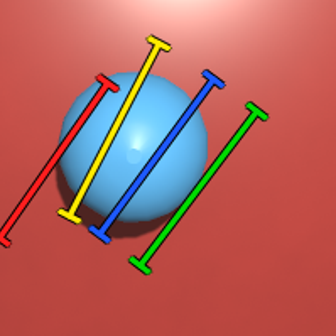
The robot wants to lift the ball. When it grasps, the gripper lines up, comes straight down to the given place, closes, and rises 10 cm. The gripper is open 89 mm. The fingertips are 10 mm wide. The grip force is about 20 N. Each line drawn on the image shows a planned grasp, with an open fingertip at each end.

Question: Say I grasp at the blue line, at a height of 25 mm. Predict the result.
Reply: It's held firmly, and lifts cleanly.
